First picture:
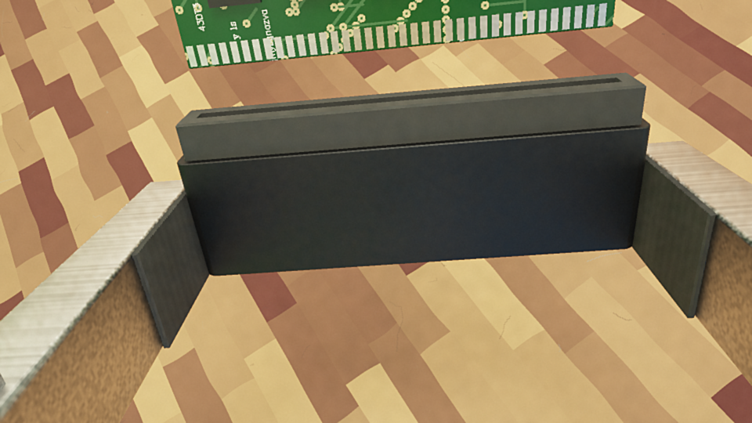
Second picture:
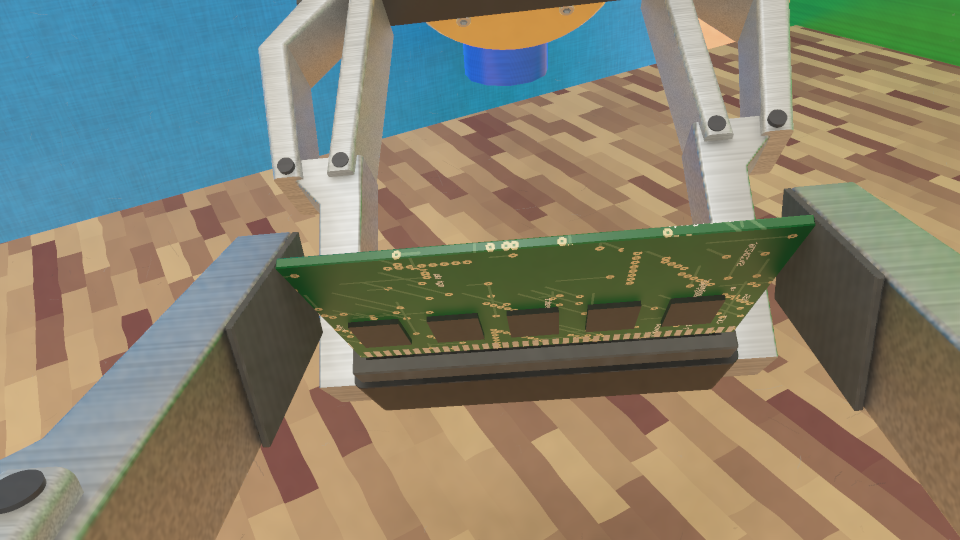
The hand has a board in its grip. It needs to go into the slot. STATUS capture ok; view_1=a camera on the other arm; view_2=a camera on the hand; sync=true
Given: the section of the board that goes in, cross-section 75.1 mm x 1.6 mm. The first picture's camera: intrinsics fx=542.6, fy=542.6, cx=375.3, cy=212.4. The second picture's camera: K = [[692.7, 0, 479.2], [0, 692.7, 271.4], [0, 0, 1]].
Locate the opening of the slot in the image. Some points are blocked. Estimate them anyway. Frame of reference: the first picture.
(403, 98)
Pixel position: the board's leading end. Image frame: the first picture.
(395, 47)
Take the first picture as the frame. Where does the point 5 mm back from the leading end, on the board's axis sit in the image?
(392, 18)
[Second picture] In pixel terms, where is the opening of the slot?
(539, 341)
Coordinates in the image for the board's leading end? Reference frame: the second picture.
(543, 341)
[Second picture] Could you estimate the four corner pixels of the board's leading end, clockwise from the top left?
(369, 350), (723, 324), (724, 332), (369, 357)
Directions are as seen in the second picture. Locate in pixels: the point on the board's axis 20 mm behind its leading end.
(541, 308)
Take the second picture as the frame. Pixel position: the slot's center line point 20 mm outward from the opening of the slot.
(536, 310)
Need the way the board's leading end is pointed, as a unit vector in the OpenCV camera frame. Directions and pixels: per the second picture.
[0.10, 0.38, 0.92]
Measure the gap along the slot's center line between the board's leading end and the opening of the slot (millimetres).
8.5
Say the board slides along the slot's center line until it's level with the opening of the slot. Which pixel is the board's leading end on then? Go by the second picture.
(544, 353)
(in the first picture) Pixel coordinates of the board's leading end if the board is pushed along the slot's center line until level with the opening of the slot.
(398, 94)
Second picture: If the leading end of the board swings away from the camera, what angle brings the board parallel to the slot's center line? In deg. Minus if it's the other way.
0
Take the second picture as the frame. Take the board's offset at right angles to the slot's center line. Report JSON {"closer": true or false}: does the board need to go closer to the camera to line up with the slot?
{"closer": false}
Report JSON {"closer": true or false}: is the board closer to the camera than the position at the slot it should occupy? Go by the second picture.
{"closer": true}
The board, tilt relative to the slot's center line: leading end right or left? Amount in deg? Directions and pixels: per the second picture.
0 deg
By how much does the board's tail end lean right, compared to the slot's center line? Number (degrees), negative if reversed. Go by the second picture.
0
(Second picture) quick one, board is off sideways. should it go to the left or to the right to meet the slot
to the left
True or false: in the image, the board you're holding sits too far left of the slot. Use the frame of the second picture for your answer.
False
